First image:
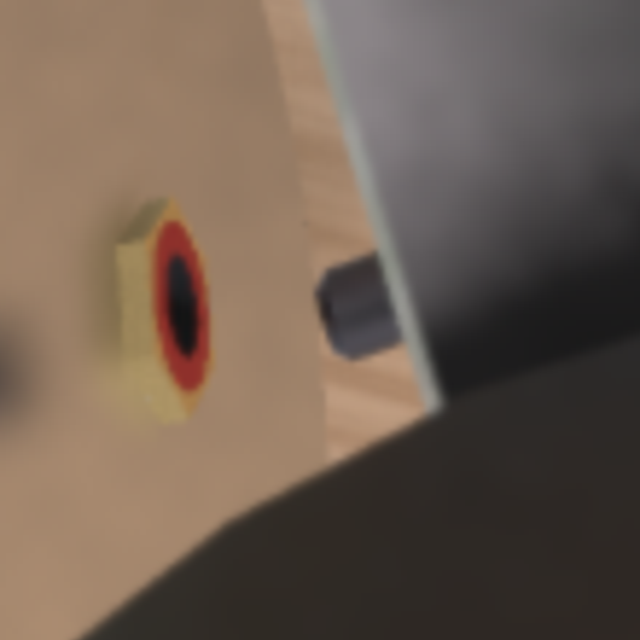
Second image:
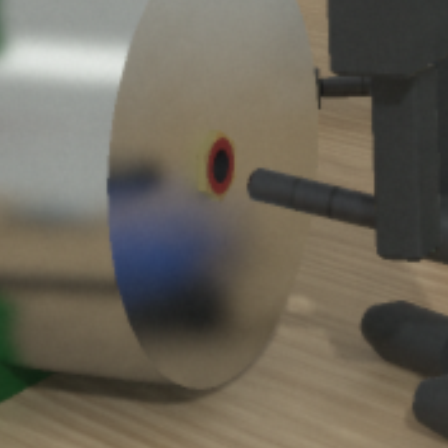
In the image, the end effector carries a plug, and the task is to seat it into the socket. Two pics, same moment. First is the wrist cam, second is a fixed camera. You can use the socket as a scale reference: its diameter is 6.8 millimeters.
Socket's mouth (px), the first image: (181, 305)
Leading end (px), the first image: (325, 320)
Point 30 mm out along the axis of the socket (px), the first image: (635, 220)
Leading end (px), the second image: (251, 182)
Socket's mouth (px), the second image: (220, 166)
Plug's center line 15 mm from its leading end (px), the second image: (325, 200)
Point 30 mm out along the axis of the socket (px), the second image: (362, 177)
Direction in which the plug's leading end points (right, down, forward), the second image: [-0.92, -0.18, 0.36]
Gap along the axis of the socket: 8 mm
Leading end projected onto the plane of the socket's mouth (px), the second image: (212, 179)
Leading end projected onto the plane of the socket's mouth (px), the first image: (200, 343)
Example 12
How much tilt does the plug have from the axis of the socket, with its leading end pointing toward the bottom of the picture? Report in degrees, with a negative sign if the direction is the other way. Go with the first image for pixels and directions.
9
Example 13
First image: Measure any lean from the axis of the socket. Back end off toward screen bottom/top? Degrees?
Toward screen top, 9°
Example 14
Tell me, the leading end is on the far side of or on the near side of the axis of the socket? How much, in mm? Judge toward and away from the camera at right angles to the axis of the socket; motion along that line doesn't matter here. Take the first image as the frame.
Far side, 3 mm
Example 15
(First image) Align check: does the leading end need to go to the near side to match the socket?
Yes
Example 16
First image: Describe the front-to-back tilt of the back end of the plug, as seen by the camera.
Leaning away from the camera
